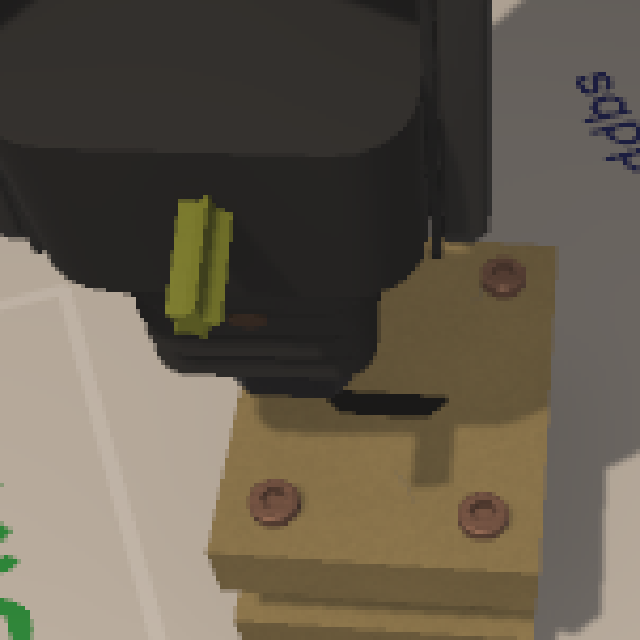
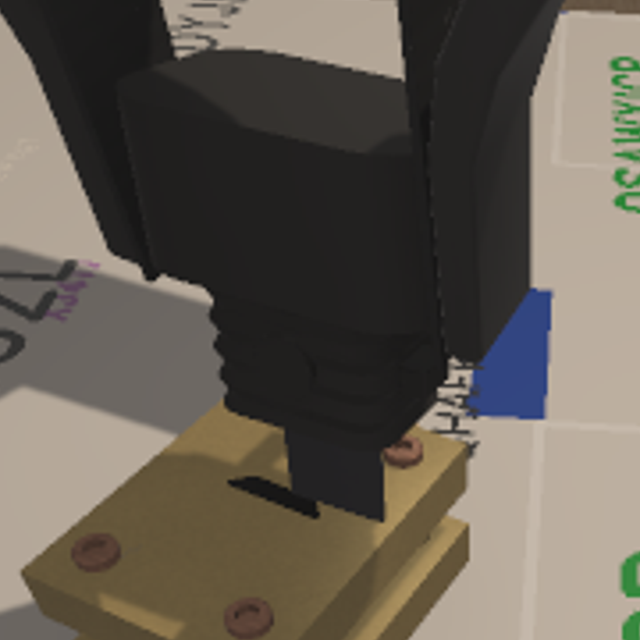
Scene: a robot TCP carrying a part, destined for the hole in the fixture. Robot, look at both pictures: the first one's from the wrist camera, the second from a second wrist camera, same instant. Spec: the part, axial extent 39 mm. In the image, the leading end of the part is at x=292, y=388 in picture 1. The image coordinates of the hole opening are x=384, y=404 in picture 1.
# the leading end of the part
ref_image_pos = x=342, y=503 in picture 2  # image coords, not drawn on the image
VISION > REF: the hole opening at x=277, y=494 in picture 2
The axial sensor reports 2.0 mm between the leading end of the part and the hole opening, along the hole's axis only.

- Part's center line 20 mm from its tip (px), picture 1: x=255, y=245
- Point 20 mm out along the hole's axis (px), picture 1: x=366, y=246
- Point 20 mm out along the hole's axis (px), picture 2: x=241, y=335
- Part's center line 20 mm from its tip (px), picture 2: x=328, y=328
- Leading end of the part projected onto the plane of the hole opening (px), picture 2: x=344, y=517
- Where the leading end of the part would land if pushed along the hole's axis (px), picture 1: x=295, y=402

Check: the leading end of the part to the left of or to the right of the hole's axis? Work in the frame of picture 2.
Right

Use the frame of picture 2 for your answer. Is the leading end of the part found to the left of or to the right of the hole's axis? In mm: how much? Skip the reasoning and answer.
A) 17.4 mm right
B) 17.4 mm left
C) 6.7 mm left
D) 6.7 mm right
D

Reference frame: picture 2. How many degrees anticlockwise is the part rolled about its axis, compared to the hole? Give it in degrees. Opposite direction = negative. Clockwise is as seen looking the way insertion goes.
3

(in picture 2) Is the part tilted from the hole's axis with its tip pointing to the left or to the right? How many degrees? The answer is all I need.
4 degrees left

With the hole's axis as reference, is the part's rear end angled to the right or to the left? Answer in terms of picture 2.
Right

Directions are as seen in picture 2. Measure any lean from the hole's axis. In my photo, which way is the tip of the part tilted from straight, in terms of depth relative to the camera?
Toward the camera

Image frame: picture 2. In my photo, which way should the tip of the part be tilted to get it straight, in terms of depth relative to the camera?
Away from the camera

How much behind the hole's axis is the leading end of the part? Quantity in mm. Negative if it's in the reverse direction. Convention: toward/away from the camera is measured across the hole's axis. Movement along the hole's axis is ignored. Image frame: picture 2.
-5.5

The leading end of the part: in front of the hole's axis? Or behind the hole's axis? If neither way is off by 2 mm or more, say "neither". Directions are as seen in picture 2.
In front

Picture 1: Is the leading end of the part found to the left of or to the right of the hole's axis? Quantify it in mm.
8.5 mm left

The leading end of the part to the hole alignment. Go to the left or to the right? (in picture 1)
Right
